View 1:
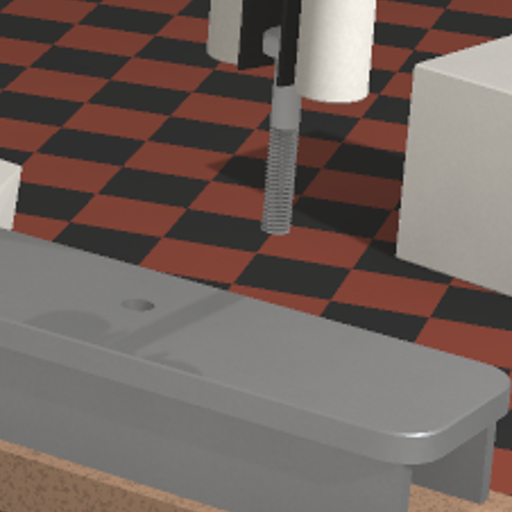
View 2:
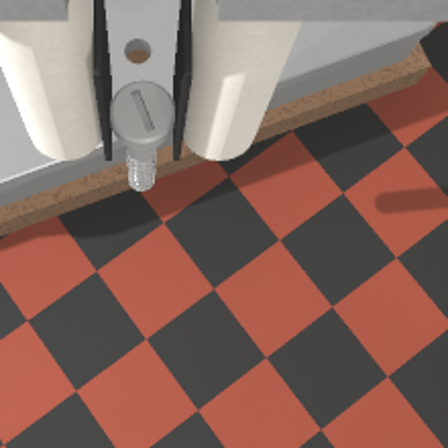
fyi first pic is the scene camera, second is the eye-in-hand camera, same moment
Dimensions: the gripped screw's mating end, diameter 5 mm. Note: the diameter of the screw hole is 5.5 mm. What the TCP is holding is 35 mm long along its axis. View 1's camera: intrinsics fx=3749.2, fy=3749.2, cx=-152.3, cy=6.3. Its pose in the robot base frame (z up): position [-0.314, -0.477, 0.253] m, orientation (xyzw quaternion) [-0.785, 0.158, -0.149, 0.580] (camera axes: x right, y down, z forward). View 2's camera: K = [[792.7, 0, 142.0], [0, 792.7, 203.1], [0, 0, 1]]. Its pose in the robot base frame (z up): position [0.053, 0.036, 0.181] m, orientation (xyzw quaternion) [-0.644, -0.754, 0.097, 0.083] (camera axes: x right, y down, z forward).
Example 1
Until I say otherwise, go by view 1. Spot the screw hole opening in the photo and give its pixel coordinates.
(137, 305)
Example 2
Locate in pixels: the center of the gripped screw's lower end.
(275, 230)
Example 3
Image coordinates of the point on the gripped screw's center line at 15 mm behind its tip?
(282, 145)
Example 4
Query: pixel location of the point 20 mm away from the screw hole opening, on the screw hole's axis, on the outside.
(146, 190)
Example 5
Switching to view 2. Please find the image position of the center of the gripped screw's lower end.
(141, 179)
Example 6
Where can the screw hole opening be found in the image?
(137, 51)
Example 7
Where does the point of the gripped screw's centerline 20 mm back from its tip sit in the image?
(142, 143)
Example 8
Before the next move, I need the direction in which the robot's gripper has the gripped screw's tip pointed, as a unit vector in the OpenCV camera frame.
[-0.01, 0.25, 0.97]
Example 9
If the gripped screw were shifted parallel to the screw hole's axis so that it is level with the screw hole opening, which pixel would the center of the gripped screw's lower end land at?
(141, 190)
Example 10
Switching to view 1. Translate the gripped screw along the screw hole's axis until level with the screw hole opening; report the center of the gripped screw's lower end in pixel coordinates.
(271, 275)
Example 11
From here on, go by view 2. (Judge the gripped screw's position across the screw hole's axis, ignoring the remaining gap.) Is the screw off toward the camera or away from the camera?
toward the camera
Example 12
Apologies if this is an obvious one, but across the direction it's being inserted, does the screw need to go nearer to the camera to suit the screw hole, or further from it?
further
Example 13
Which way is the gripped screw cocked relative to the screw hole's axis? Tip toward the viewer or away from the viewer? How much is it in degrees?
0°
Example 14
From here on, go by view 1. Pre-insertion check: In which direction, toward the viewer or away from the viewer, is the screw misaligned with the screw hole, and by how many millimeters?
Away from the viewer, 19.8 mm
